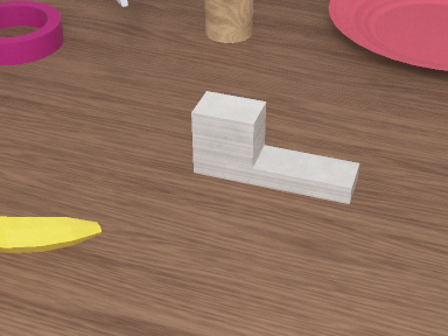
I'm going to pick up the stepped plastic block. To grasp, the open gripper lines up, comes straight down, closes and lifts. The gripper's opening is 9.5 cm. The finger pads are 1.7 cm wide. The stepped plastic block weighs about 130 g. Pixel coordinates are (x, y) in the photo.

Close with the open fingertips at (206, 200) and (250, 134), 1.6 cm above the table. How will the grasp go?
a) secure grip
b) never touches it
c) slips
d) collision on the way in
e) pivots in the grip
a
